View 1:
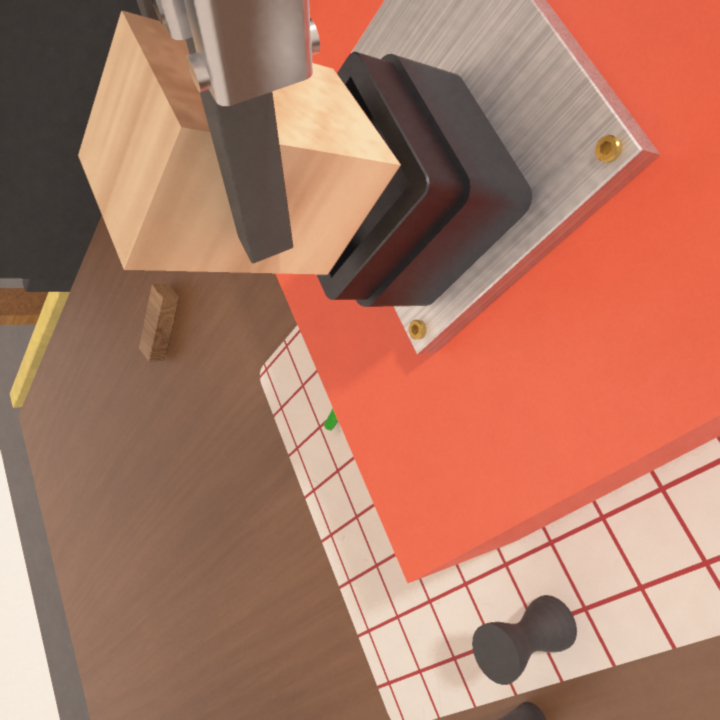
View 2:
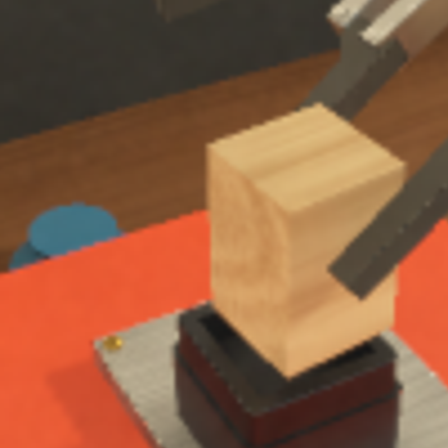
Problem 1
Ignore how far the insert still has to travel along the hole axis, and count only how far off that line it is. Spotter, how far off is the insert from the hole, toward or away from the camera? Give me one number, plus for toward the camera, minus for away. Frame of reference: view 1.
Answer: +4.2 mm

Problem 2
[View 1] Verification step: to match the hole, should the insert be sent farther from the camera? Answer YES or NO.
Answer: YES

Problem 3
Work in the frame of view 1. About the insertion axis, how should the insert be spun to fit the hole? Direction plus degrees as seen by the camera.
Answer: CW 6.1°

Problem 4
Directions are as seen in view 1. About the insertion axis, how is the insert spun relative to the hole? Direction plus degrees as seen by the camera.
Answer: CCW 6.1°

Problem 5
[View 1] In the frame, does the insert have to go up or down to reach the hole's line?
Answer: It has to go down in the frame.

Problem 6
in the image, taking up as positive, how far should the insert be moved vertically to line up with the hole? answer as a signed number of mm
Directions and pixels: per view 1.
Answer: -1.2 mm
